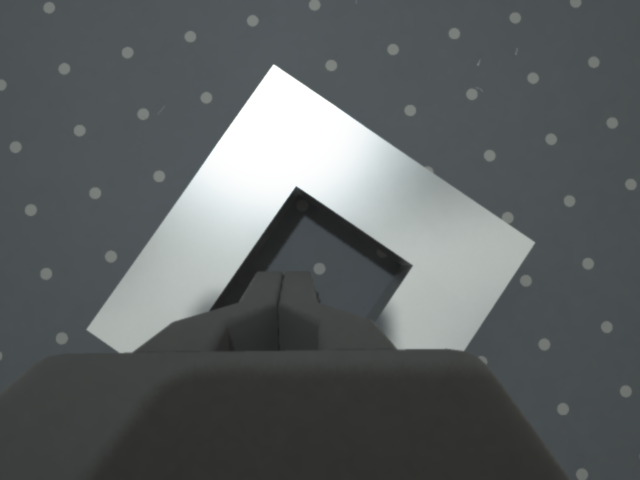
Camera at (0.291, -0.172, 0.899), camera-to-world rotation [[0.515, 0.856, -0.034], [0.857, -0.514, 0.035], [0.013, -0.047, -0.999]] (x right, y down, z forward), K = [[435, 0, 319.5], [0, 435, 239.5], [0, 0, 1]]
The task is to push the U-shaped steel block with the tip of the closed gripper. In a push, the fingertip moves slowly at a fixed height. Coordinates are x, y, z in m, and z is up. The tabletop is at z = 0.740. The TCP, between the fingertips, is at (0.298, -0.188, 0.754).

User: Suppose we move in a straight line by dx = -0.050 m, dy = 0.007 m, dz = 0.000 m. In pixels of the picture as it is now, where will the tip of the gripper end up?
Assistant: (225, 164)

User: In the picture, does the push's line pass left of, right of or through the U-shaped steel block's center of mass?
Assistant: Left of it

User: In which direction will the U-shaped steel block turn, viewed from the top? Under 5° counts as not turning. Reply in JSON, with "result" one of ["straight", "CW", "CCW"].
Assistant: {"result": "CW"}
